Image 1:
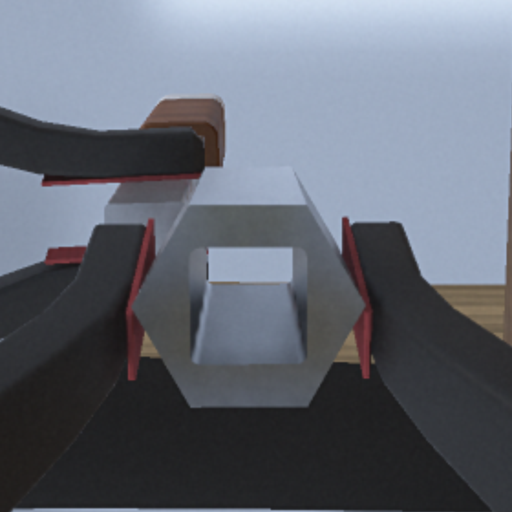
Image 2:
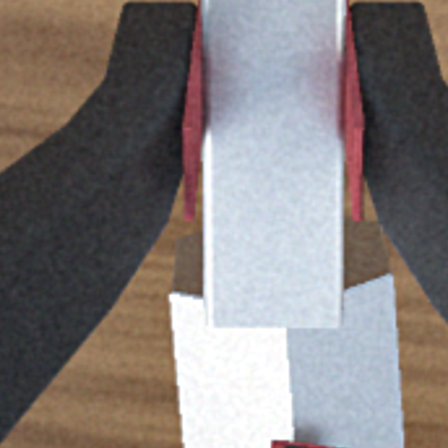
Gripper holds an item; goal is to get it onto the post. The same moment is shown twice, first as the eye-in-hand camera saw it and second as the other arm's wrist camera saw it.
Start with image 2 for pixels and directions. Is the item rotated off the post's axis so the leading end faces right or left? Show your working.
Leading end at (280, 255)
20 mm back along its center line: (293, 427)
If it were straight, that would be at (280, 427)
The difference has a component of 13.5 px right
At about 9.22 px/mm, that's 13.5 / 9.22 = 1.5 mm
Its rear end leans asin(1.5 / 20) = 4° that way, so its leading end points left
Answer: left
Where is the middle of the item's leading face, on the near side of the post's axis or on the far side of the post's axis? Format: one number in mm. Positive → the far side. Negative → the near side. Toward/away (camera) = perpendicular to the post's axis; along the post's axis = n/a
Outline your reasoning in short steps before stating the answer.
Image 2: leading end at (280, 255), post at (273, 295)
Image 1: leading end at (249, 241), post at (146, 243)
Let g be the gap along the axis, d the offset away from image 2's camera, and s the offset to the right in image 2
s ≈ 0.7 mm
In image 2 it looks -4.1 mm out along the axis: 0.89 g - 0.45 d = -4.1
In image 1 it looks 14.5 mm across the axis (right is positive): 0.92 d - 0.39 s = 14.5
Solving: g = 3.5 mm, d = 16.1 mm
Answer: 16.1
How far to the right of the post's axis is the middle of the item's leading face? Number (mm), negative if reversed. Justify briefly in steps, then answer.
Leading end at (280, 255), post at (273, 295)
Gap along the axis ≈ 3.5 mm
Pushed straight on, it lands at (280, 224)
Its miss has a component of 6.7 px right
Scale that way ≈ 9.97 px/mm
Offset = 6.7 / 9.97 = 0.7 mm
Answer: 0.7
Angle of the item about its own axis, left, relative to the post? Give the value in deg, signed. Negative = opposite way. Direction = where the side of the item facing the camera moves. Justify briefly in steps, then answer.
Across its leading end, its midline runs from (173, 263) to (386, 246)
Matched to the post, that would run from (173, 262) to (387, 247)
So it's rolled about 1° right
Answer: -1
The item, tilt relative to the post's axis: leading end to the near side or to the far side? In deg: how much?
0 degrees
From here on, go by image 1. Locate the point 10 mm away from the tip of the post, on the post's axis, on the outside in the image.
(139, 260)
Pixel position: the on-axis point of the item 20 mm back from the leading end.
(248, 267)
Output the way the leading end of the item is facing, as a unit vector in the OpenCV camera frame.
[0.00, -0.03, 1.00]
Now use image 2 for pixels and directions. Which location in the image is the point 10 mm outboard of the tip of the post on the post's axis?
(273, 392)
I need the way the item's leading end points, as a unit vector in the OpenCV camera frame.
[-0.07, -0.98, -0.17]
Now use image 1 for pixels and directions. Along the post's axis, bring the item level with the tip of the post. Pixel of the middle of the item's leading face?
(249, 235)
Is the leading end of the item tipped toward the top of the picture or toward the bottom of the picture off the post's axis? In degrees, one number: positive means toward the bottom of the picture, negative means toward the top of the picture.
4
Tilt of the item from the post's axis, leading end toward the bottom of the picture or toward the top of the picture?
down
